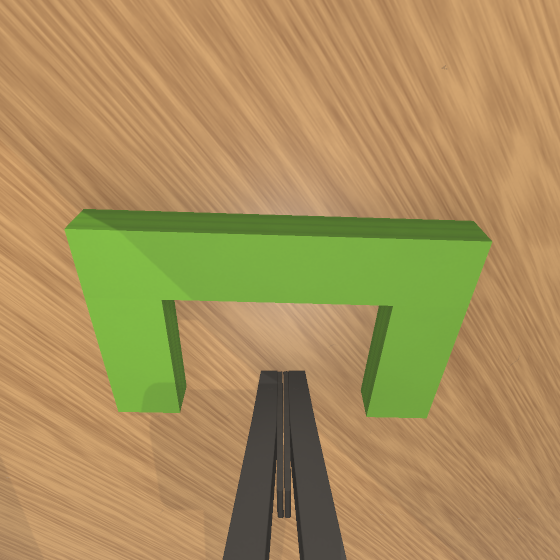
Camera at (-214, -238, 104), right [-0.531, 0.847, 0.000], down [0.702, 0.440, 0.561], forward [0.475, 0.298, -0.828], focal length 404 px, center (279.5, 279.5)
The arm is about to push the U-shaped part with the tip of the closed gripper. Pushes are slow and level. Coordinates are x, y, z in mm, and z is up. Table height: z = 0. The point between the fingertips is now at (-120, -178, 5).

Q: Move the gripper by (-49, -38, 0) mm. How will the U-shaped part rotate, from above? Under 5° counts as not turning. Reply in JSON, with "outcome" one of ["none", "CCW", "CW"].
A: {"outcome": "none"}
